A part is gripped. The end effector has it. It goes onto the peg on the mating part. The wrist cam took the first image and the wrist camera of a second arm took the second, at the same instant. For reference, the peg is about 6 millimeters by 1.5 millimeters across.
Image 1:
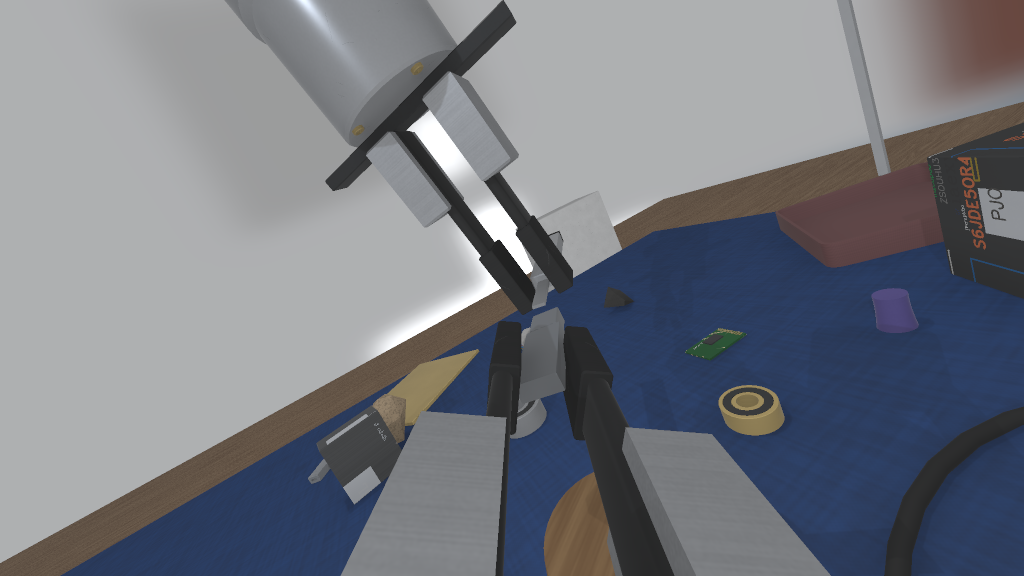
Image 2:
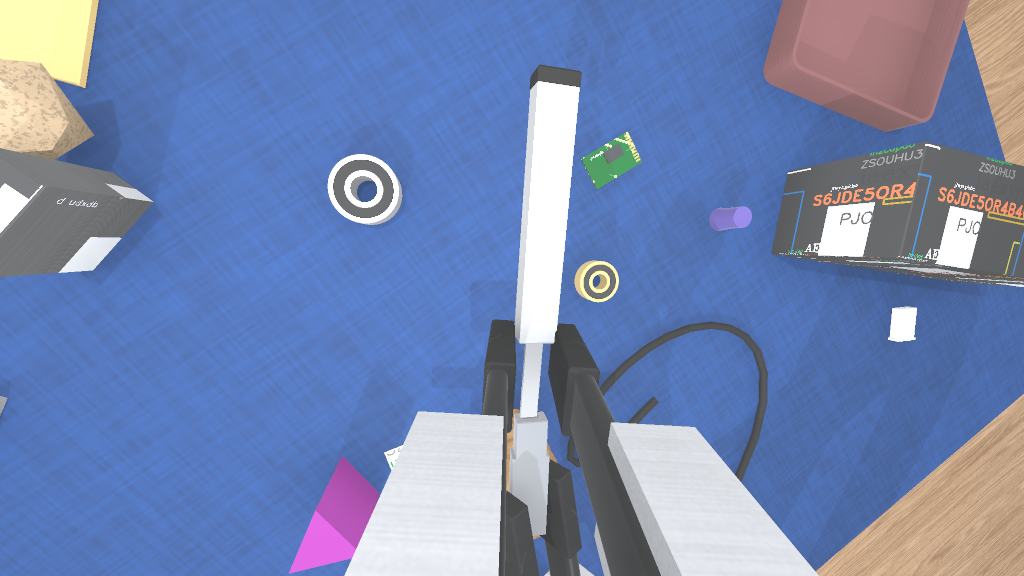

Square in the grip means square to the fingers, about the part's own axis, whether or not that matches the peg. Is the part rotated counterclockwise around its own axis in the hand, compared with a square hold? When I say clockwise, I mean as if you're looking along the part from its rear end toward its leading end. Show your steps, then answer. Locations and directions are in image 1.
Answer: Across its leading end, its midline runs from [536, 323] to [561, 313]
Square in the fingers, that would run from [534, 316] to [562, 320]
So it's rolled about 31° counterclockwise
Answer: Yes

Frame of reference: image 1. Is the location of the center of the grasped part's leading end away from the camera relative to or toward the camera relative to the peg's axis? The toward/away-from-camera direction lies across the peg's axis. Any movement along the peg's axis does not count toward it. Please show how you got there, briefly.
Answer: Image 1: leading end at [548, 318], peg at [538, 305]
Image 2: leading end at [530, 417], peg at [528, 415]
Let g be the gap along the axis, d the offset away from image 1's camera, and s the offset to the right in image 1
s ≈ 5.2 mm
In image 1 it looks 4.5 mm out along the axis: 0.45 g + 0.89 d - 0.03 s = 4.5
In image 2 it looks 0.3 mm out along the axis: 0.85 g - 0.35 d - 0.4 s = 0.3
Solving: g = 4.1 mm, d = 3.2 mm
Answer: Away

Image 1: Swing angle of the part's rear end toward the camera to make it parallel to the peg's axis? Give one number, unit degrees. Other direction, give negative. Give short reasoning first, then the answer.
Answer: If it were straight, the part would be seen about 28° from end-on
It's seen about 25° from end-on
Its rear end leans 28 - 25 = 3° toward the camera, so its leading end points away from the camera
Answer: -3

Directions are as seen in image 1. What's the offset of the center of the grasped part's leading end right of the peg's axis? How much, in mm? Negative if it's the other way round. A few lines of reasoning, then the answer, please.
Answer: Leading end at [548, 318], peg at [538, 305]
Gap along the axis ≈ 4.1 mm
Pushed straight on, it lands at [549, 314]
Its miss has a component of 11.9 px right
Scale that way ≈ 2.28 px/mm
Offset = 11.9 / 2.28 = 5.2 mm
Answer: 5.2

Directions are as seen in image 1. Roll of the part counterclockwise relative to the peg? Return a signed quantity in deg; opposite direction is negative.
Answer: 3

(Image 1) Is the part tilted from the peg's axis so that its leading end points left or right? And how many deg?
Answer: 0°
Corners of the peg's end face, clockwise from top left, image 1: [531, 306], [544, 302], [545, 305], [533, 309]
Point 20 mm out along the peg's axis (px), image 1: [533, 328]
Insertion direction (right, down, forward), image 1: [0.17, -0.39, 0.91]
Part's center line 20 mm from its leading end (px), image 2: [529, 463]
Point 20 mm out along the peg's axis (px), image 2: [524, 463]
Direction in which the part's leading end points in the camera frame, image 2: [0.02, -0.98, -0.18]
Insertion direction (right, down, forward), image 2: [0.06, -0.98, -0.21]
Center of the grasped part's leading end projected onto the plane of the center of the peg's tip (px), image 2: [531, 407]

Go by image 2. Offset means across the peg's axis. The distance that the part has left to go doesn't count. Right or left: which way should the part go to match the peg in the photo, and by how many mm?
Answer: Left, 1.0 mm

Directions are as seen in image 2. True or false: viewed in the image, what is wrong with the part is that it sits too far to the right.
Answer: True
